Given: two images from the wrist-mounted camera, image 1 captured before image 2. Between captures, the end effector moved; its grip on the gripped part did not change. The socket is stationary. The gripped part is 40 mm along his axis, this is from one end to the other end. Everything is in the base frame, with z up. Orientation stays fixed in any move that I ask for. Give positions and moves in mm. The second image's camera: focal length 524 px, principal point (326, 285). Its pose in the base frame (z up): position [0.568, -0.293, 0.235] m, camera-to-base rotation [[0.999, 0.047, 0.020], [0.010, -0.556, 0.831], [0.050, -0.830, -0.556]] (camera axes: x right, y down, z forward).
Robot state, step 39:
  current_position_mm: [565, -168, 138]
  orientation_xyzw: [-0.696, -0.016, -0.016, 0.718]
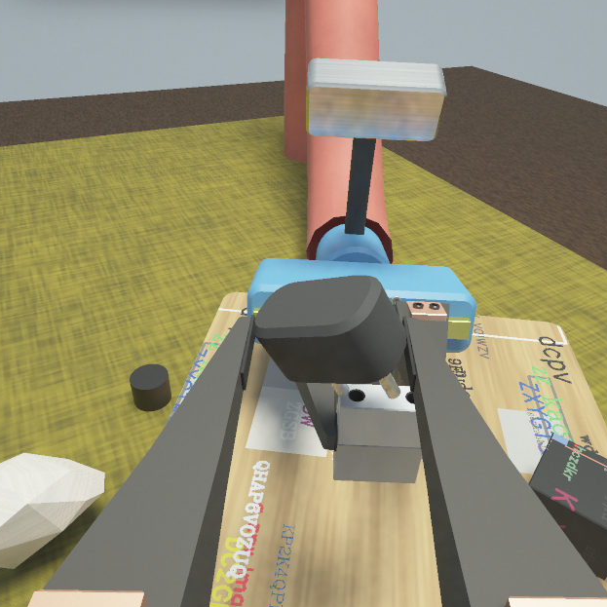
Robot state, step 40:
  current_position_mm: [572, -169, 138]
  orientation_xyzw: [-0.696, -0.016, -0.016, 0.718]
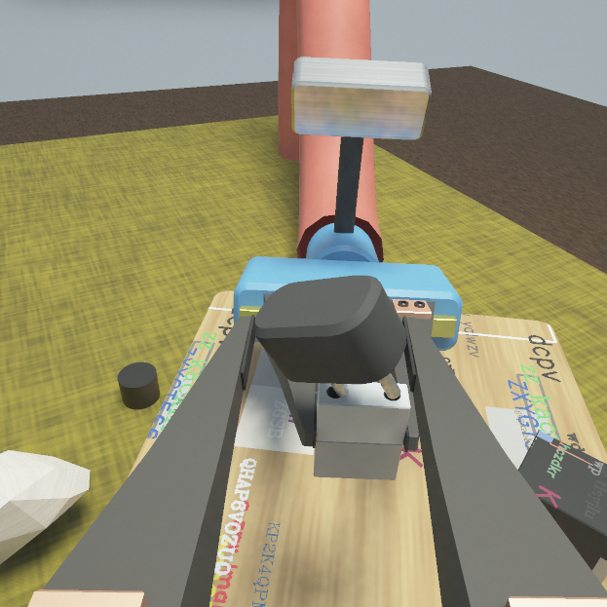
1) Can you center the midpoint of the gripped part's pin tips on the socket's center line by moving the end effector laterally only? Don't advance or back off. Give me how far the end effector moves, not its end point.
[-1, 5, 0]
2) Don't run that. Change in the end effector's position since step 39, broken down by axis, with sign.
[7, -1, 0]
